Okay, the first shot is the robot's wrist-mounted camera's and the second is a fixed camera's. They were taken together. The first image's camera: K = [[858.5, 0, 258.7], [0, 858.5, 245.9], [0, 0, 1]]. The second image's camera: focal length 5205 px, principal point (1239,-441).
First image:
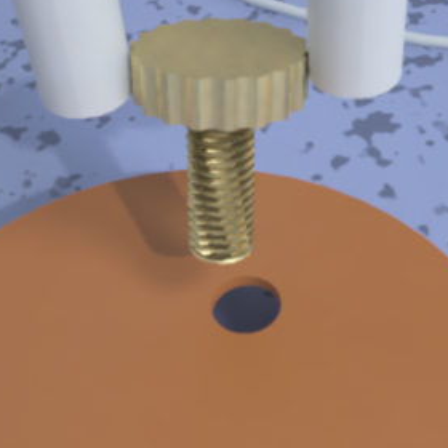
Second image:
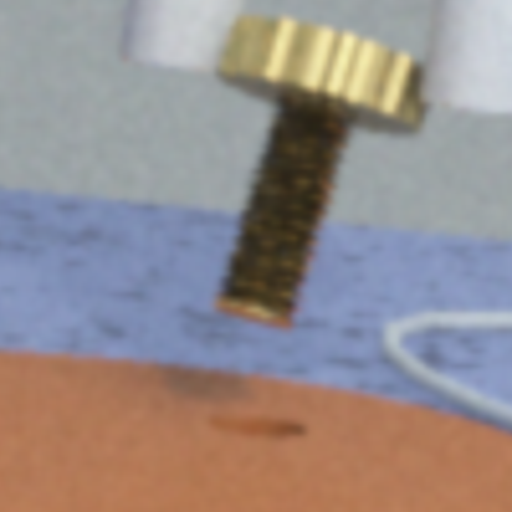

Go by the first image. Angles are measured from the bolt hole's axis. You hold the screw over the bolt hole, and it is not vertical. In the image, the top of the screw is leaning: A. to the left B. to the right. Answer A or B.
B
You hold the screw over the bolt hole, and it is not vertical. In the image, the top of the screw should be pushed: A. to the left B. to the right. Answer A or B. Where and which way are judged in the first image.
A
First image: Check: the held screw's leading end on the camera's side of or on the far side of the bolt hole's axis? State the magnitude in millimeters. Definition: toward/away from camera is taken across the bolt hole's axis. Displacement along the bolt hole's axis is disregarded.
3 mm to the far side
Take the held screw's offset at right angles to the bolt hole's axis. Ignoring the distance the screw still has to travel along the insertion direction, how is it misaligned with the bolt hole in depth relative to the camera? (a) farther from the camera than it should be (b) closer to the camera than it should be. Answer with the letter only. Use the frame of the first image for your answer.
a
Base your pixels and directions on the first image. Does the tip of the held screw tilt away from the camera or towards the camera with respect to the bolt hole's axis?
Towards
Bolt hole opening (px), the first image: (246,304)
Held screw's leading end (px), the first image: (221,248)
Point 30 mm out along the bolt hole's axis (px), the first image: (232,173)
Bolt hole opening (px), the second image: (257,426)
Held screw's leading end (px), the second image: (252,318)
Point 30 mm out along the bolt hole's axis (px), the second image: (289,160)
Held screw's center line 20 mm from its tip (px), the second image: (304,148)
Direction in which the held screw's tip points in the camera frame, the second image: [-0.24, 0.93, -0.29]
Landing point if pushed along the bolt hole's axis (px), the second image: (240,419)
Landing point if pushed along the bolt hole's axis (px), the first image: (227,293)
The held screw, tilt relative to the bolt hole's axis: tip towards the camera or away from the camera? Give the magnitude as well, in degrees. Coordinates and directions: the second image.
15.1 deg towards
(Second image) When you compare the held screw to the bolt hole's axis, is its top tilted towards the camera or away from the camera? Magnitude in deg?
15.1 deg away
